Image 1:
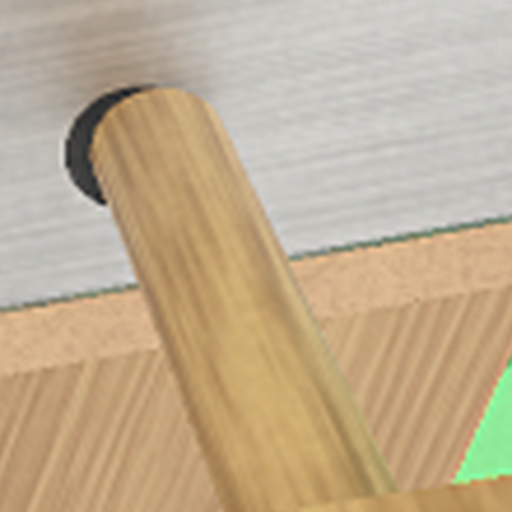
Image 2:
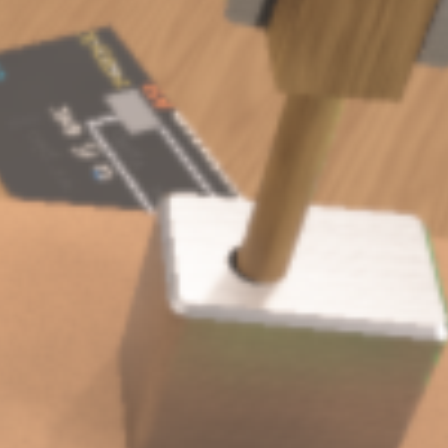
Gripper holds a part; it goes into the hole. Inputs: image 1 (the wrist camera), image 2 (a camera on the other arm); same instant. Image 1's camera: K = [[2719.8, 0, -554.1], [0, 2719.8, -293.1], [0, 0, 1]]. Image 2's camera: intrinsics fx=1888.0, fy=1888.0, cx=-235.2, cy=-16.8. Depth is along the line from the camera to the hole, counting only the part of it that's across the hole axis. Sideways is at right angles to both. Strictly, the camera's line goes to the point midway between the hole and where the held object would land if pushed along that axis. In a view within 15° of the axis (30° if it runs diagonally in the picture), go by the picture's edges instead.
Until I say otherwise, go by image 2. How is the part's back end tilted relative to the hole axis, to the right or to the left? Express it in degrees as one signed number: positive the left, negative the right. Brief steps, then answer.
Tip at (262, 264)
50 mm back along its center line: (341, 15)
If it were straight, that would be at (345, 16)
The difference has a component of 4.2 px to the left
At about 7.8 px/mm, that's 4.2 / 7.8 = 0.5 mm
Its back end leans asin(0.5 / 50) = 1° that way, so its tip points to the right
So: +1
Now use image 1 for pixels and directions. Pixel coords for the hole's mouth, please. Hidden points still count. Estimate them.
(136, 148)
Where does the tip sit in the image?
(159, 148)
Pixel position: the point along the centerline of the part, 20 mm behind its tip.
(245, 349)
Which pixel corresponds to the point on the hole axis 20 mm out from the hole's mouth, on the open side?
(223, 350)
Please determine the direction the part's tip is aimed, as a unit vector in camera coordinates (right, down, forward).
[0.03, -0.36, 0.93]
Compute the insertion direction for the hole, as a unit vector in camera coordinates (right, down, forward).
[0.02, -0.36, 0.93]
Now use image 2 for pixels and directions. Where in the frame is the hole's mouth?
(253, 263)
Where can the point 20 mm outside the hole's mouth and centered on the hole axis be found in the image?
(284, 171)
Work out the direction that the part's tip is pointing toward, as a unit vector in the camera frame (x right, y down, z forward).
[-0.04, 0.76, 0.65]
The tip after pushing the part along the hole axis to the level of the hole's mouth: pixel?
(262, 265)
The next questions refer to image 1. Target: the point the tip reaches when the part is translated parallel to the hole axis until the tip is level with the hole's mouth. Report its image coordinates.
(158, 146)
